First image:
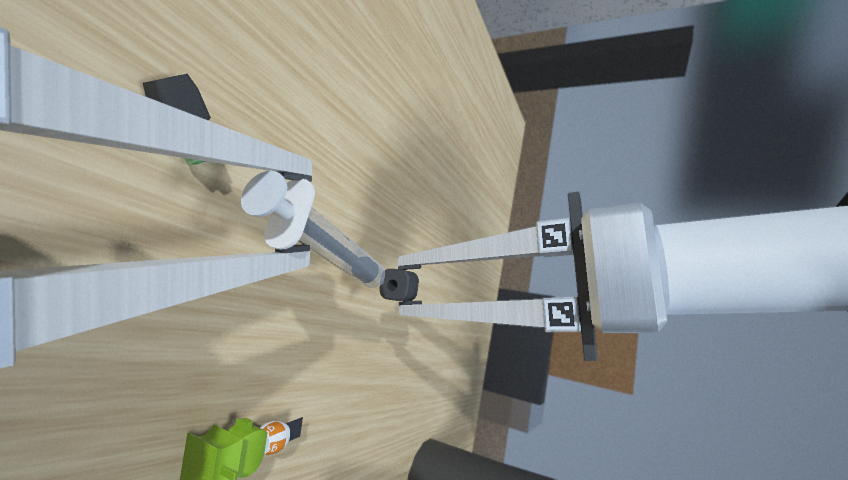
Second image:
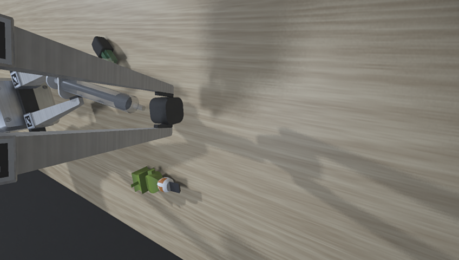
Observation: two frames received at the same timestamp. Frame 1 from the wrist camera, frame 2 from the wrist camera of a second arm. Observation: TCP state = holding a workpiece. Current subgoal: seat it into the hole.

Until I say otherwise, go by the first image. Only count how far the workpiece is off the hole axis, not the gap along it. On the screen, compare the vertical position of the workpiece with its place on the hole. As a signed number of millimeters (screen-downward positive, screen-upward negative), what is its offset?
-1 mm
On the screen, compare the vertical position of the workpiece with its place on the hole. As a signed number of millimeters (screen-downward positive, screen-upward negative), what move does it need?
+1 mm
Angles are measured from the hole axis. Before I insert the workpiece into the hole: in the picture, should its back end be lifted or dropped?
Dropped
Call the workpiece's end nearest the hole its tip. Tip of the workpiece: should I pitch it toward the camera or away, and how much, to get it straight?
Toward, 3.3°
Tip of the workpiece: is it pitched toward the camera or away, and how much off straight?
Away, 3.3°
